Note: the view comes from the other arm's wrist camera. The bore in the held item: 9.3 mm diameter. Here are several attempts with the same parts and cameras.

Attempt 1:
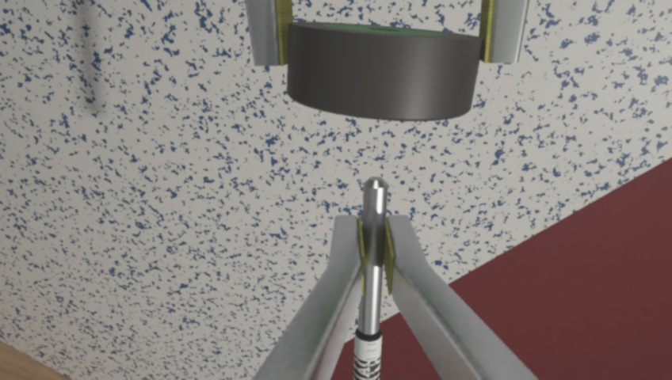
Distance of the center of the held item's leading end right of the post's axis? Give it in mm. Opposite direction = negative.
-0.8

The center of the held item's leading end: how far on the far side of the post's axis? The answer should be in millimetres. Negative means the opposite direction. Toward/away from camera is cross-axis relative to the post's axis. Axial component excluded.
1.7
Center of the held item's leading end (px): (377, 99)
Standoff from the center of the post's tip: 24.8 mm

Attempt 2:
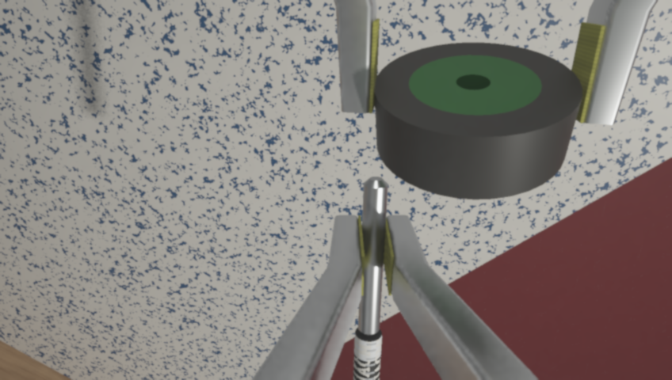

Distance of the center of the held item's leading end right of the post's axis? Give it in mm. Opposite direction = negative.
26.8
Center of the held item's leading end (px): (466, 142)
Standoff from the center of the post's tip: 12.9 mm

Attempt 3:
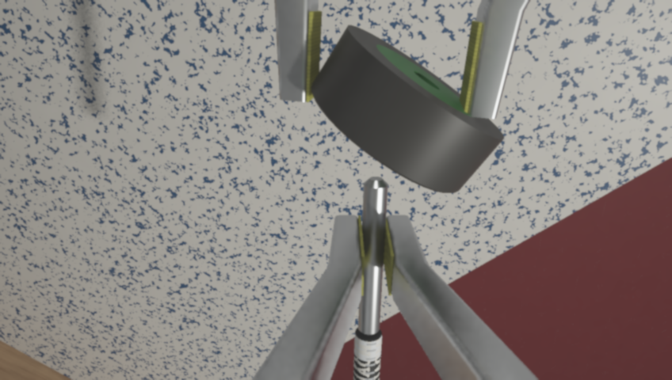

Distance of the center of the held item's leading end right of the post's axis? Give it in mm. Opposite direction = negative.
2.5

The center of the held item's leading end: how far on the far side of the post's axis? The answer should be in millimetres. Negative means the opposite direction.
0.0
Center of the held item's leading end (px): (386, 135)
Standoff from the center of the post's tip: 14.3 mm

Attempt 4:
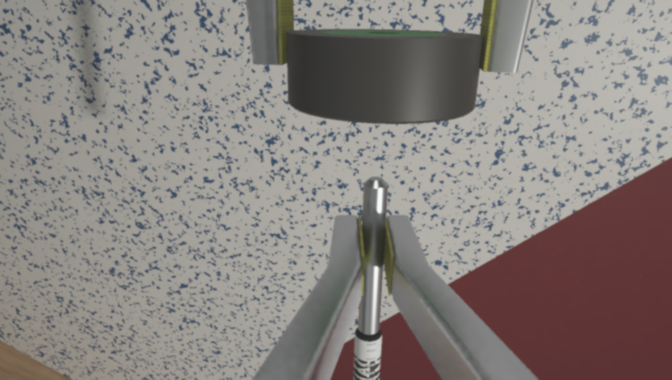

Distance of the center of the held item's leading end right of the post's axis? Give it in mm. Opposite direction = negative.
0.0

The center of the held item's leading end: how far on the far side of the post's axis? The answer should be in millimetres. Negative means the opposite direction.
0.0
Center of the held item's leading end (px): (379, 103)
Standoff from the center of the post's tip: 24.0 mm

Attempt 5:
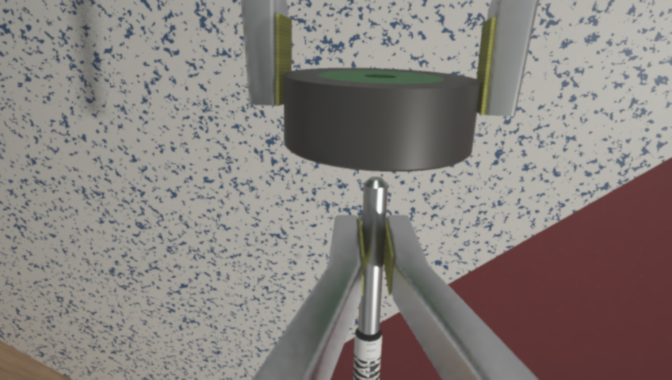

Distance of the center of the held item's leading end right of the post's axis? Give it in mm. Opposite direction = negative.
-0.4

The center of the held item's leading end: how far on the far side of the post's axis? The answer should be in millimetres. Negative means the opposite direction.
-5.5
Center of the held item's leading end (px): (376, 145)
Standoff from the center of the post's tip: 12.5 mm

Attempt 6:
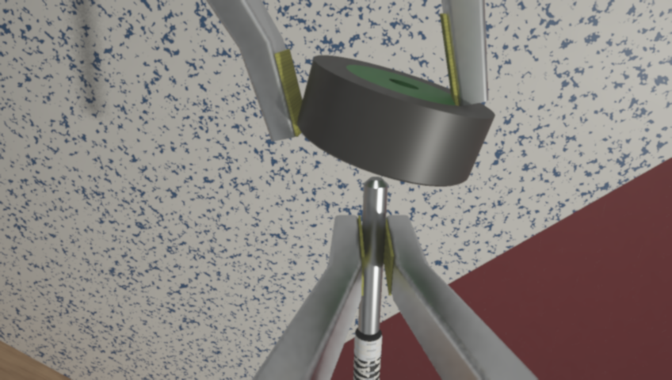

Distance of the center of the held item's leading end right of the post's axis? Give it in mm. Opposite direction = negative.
1.5

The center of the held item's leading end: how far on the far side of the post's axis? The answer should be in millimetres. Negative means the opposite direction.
-0.1
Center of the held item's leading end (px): (382, 146)
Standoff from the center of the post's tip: 10.6 mm

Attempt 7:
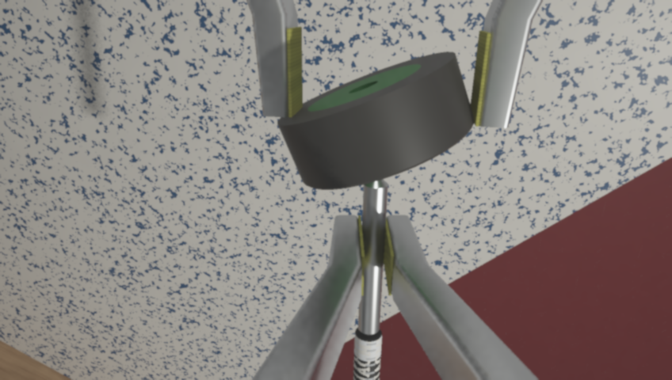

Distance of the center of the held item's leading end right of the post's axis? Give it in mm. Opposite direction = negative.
2.5

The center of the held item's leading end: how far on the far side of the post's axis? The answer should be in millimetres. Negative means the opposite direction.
-1.0
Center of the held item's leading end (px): (385, 148)
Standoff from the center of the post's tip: 10.2 mm
